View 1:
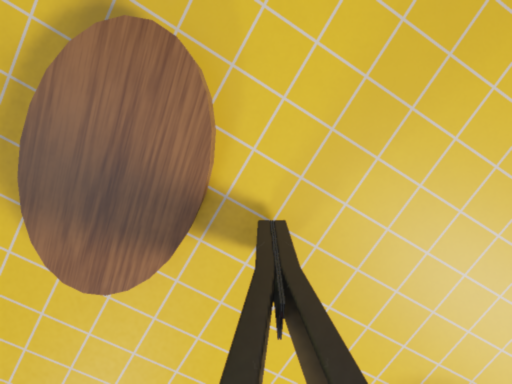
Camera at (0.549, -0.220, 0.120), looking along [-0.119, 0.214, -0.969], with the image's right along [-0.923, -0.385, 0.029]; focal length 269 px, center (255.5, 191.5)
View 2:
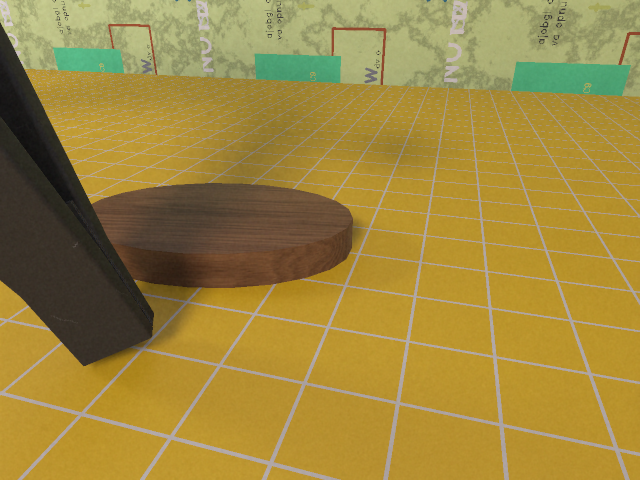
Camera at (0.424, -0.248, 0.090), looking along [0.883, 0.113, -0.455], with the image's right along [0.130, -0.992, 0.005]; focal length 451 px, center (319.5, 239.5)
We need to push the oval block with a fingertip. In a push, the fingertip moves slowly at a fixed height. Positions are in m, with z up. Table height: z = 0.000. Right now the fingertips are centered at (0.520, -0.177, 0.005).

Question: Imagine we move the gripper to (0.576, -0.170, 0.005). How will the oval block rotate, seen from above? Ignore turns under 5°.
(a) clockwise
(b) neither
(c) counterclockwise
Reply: a

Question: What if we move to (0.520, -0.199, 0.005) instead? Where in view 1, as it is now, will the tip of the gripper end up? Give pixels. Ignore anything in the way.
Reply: (290, 195)

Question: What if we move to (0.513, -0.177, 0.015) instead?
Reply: (288, 253)
